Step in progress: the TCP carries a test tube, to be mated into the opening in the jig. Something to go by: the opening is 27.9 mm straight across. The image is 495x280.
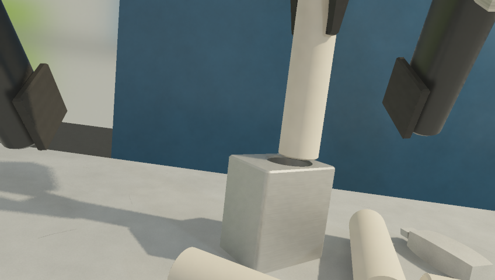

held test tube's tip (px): (298, 155)
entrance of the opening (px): (288, 160)
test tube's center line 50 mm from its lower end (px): (308, 78)
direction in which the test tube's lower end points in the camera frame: [-0.11, 0.98, 0.16]
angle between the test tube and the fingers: 0°
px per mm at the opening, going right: 1.6
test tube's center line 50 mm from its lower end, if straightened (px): (308, 78)
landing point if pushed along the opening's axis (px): (297, 160)
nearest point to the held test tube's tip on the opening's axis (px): (289, 156)

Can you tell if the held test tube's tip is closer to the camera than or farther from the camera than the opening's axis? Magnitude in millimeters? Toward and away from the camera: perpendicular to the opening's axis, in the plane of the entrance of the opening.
Can't tell exactly from this view: somewhere between 1.0 mm closer and 13.0 mm farther. I'd look again from closer, or from another side.

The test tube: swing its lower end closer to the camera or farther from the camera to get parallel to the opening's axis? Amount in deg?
0°

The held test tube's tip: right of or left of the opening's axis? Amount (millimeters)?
right, 5.5 mm

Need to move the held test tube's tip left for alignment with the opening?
yes
